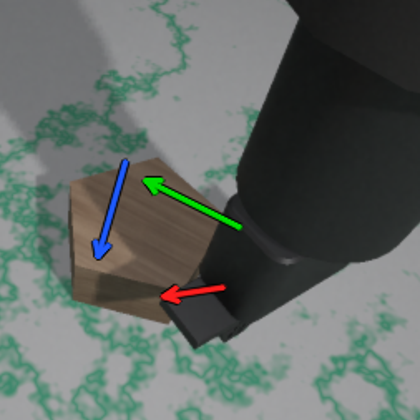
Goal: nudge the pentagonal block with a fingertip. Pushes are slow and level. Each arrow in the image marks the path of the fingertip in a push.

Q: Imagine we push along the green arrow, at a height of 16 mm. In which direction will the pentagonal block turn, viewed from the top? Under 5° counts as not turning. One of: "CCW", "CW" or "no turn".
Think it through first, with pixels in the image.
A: The push goes from (239, 227) to (146, 180).
In the image, it goes mostly left.
The center of mass is at (137, 239).
The push's line passes above the center of mass.
Pushing left, above the center of mass, turns it counterclockwise.
Answer: CCW
